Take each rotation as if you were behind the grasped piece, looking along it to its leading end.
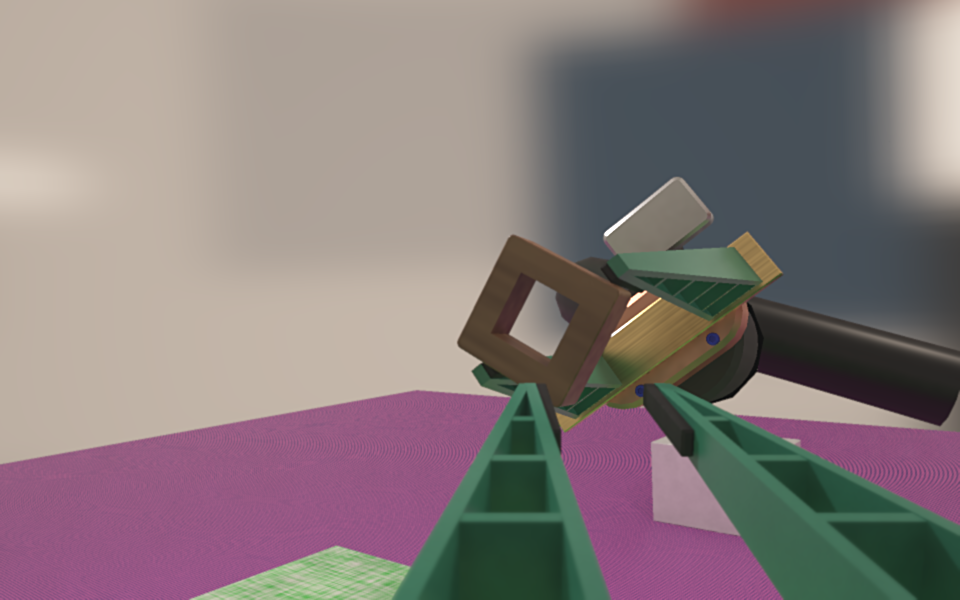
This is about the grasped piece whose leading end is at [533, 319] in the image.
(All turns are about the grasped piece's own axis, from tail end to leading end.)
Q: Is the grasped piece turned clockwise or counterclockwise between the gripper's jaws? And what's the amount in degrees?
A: clockwise, 25°

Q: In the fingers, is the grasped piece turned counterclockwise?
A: no
